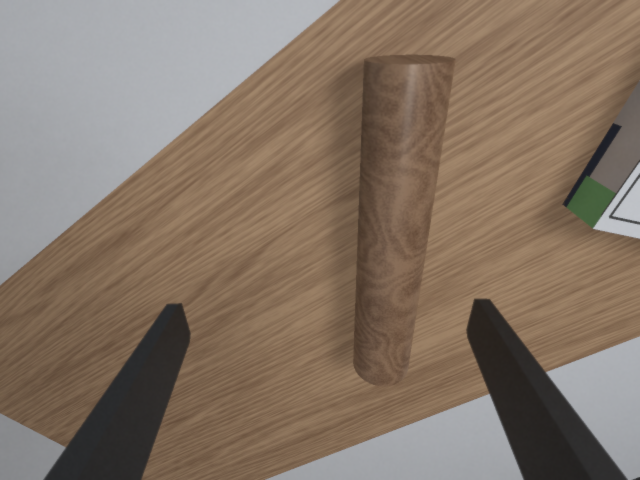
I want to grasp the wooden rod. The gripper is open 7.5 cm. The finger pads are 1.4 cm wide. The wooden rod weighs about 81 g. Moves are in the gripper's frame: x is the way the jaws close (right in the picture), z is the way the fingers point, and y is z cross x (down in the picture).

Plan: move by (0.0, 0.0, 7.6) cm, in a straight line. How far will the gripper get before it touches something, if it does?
About 6.1 cm
